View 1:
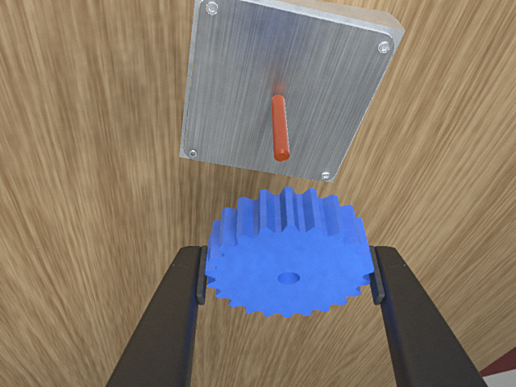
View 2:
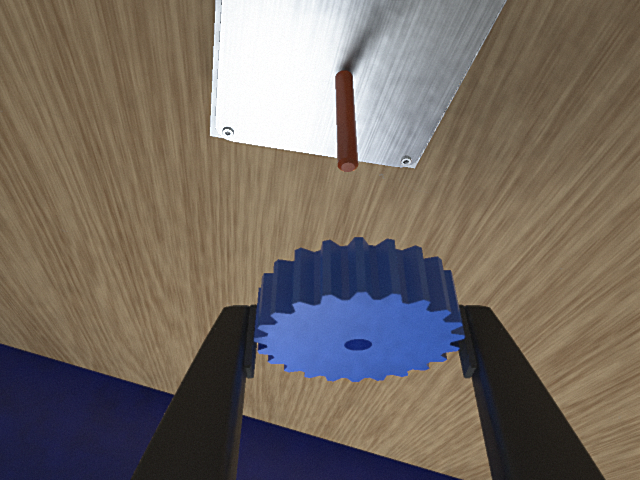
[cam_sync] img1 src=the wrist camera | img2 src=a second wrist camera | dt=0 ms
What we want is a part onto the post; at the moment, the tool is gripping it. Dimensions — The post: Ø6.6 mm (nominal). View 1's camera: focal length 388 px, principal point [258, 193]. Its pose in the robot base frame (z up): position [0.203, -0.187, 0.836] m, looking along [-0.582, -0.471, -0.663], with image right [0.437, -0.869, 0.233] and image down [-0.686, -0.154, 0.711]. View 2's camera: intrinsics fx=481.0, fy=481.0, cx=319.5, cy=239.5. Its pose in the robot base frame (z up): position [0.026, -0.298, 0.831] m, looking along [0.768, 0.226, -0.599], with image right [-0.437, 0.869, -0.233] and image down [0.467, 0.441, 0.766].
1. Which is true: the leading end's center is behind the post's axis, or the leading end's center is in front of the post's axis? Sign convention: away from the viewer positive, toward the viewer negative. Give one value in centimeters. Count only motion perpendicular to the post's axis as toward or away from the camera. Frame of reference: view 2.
0.07
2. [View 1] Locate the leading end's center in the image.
[286, 241]
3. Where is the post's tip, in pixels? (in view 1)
[281, 157]
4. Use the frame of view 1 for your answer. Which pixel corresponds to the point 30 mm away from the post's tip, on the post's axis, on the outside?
[285, 210]
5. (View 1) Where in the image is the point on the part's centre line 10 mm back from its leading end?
[288, 267]
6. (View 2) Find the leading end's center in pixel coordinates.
[355, 294]
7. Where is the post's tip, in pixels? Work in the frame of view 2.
[348, 167]
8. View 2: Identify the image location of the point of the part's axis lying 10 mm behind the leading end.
[357, 330]
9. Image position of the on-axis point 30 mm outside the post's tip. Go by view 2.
[351, 247]
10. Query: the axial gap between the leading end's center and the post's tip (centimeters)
4.41
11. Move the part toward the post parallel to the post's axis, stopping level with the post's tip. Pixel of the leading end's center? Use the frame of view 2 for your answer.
[349, 169]
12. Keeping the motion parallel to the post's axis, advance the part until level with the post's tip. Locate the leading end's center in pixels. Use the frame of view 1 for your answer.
[280, 155]
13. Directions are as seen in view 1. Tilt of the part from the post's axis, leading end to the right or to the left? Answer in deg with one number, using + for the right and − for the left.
0.1
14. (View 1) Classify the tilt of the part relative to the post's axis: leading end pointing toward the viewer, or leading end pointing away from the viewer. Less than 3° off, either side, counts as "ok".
ok
